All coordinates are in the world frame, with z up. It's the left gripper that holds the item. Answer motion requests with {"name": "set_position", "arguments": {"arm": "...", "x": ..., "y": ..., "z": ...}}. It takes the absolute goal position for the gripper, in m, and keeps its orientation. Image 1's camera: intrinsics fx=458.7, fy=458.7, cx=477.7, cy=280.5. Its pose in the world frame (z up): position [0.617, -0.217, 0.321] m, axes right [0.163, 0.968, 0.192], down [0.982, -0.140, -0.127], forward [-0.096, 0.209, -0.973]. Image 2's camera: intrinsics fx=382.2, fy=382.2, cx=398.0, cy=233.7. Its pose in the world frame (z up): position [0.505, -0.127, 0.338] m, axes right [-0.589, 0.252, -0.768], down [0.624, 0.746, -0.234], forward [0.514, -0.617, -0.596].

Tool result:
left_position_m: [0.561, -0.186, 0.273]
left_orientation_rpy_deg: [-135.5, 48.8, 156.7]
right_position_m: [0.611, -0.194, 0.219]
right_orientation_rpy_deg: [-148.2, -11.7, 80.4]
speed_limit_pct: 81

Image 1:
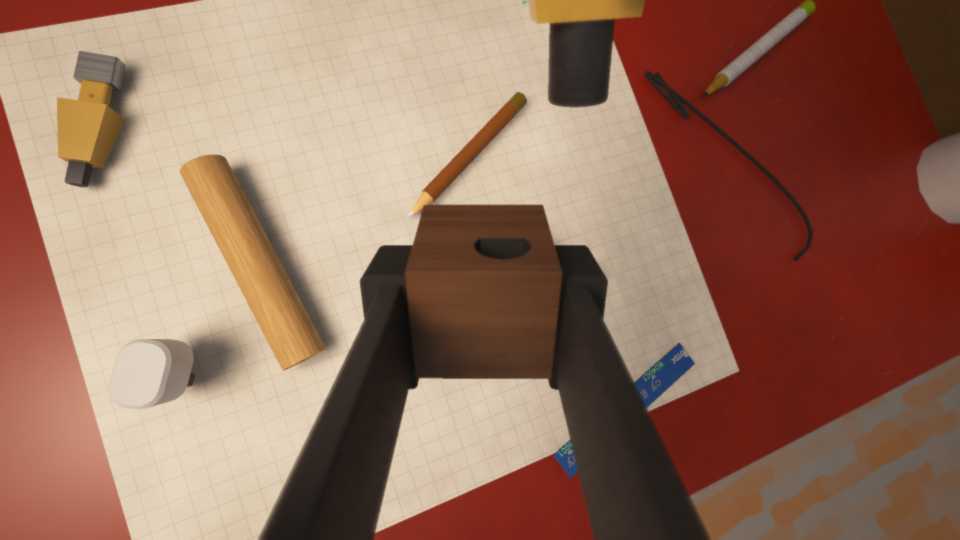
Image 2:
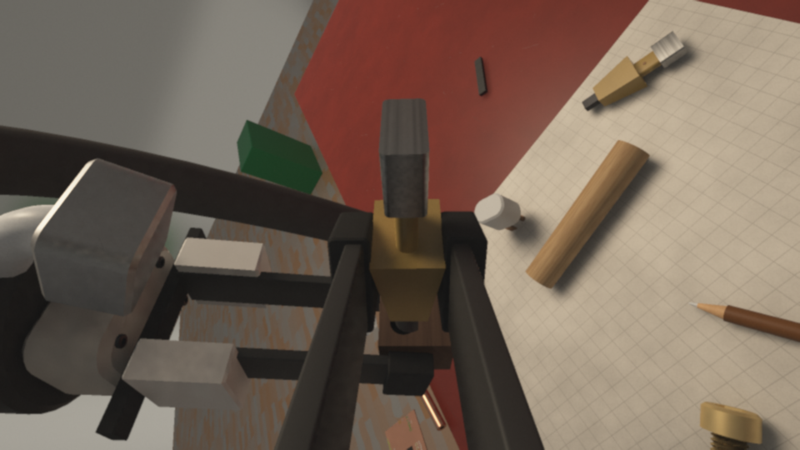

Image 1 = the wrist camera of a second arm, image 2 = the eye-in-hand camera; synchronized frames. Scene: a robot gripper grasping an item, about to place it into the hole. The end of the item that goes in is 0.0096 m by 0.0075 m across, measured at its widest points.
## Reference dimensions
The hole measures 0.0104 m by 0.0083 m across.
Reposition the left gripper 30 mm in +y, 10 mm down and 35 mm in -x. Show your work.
Now at [0.561, -0.186, 0.273]
Move by [-0.035, 0.030, -0.010]
x: 0.561 - 0.035 = 0.526
y: -0.186 + 0.030 = -0.156
z: 0.273 - 0.010 = 0.263
So: {"name": "set_position", "arguments": {"arm": "left", "x": 0.526, "y": -0.156, "z": 0.263}}

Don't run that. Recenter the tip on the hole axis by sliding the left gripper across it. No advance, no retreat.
{"name": "set_position", "arguments": {"arm": "left", "x": 0.560, "y": -0.198, "z": 0.272}}
